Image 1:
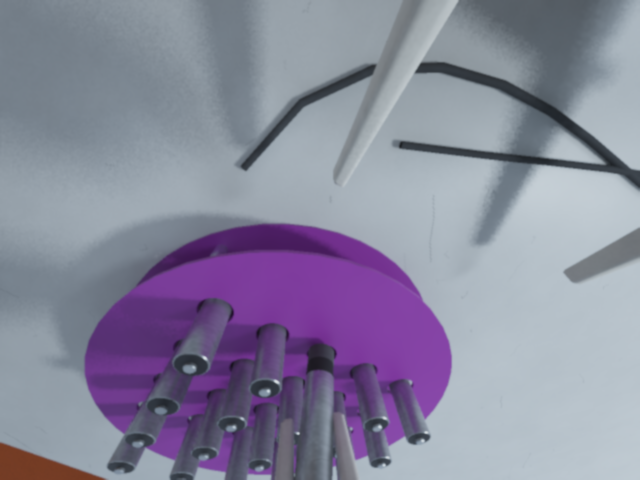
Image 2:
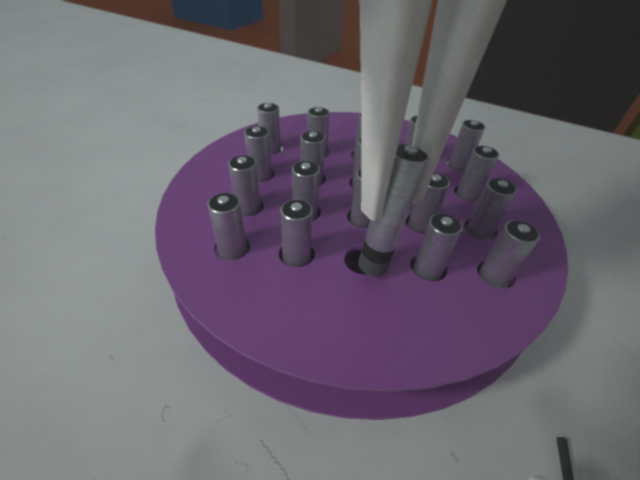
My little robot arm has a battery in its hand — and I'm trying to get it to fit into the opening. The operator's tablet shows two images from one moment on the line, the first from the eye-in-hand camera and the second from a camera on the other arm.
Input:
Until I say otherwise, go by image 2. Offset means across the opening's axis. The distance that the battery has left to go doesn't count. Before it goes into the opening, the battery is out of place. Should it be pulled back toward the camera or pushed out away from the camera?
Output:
Pushed out
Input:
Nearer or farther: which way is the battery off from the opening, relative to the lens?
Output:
Nearer
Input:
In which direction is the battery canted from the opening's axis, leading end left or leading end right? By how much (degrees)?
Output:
Left, 4 degrees
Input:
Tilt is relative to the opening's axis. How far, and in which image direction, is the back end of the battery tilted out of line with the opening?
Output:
4° to the right
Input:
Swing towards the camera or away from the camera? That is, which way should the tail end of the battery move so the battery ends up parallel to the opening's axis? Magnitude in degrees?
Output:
Towards, 6 degrees
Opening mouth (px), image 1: (321,355)
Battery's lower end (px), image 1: (321,350)
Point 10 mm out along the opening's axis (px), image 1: (323,377)
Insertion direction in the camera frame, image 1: [-0.07, -0.46, 0.89]
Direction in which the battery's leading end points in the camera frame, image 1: [0.06, -0.48, 0.88]
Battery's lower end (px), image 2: (372,266)
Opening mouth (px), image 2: (362,260)
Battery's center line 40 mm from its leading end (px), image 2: (405,165)
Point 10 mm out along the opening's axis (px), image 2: (366,240)
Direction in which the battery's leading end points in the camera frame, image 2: [-0.14, 0.76, 0.64]
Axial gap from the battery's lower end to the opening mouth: 2.1 mm
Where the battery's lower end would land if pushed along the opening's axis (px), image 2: (371,270)
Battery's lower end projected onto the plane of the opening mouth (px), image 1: (320,346)
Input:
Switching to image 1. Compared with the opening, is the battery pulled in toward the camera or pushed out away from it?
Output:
Pulled in
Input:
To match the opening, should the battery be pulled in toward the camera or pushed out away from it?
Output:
Pushed out
